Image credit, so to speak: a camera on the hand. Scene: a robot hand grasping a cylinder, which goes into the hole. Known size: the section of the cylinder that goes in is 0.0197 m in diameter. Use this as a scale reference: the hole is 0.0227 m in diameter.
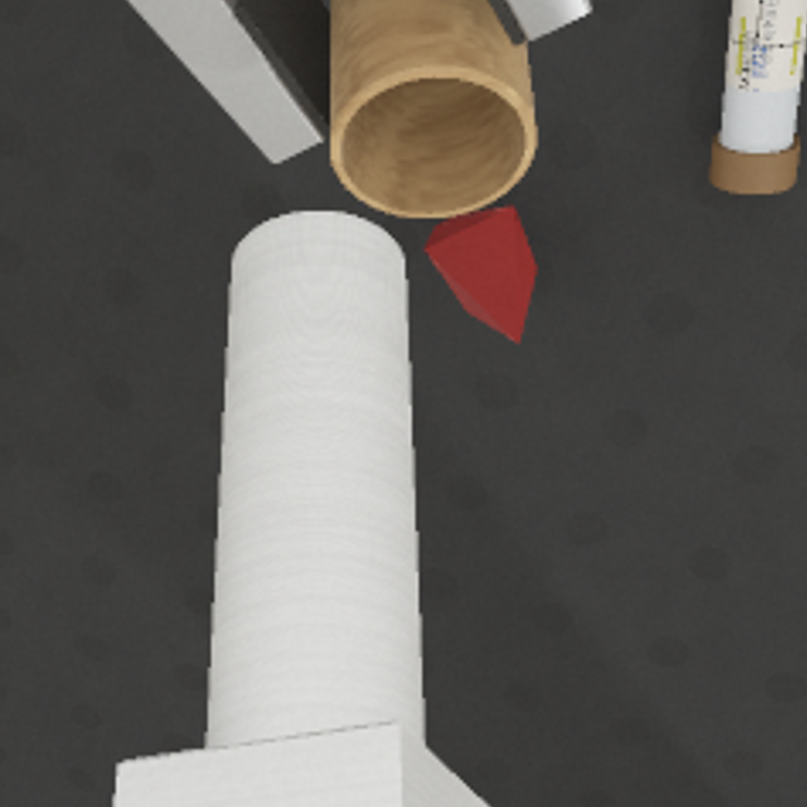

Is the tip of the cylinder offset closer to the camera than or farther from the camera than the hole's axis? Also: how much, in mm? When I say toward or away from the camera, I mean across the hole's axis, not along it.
closer, 1.9 mm
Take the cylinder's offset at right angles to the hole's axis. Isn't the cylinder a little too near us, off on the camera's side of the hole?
Yes
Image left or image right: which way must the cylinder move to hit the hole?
Image right
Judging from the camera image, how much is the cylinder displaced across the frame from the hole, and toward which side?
13.8 mm toward the left
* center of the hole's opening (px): (432,149)
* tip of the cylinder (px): (318,270)
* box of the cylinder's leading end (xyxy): [232, 210, 405, 324]
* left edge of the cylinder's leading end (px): (232,273)
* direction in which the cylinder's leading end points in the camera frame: [0.00, -0.85, 0.53]
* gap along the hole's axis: 20.3 mm
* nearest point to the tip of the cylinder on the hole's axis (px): (440,277)
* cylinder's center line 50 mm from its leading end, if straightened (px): (316,687)
